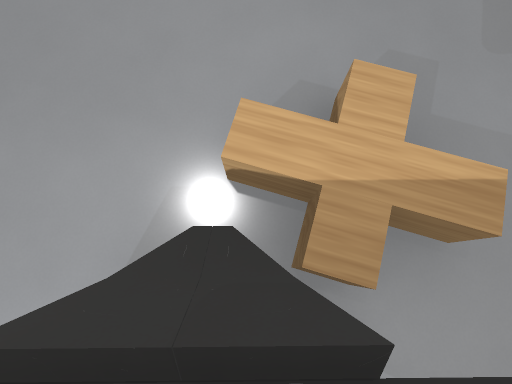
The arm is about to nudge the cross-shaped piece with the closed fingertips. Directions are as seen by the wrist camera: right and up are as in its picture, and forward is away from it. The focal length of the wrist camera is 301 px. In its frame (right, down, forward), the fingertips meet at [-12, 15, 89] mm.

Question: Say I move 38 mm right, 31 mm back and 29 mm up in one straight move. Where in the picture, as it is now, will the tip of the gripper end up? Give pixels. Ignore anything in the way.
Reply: [386, 123]

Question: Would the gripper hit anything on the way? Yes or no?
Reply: No
